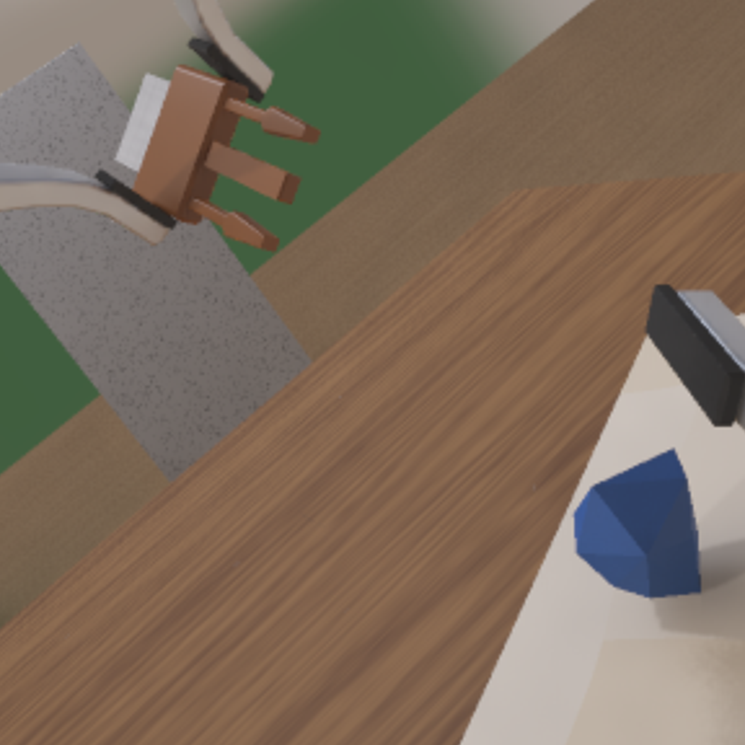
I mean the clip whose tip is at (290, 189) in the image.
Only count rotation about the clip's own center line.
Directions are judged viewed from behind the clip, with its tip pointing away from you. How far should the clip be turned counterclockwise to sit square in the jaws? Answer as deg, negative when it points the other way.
17
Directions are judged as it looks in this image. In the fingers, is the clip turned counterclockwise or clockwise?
counterclockwise
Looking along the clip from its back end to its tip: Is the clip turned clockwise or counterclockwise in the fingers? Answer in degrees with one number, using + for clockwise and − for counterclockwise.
17
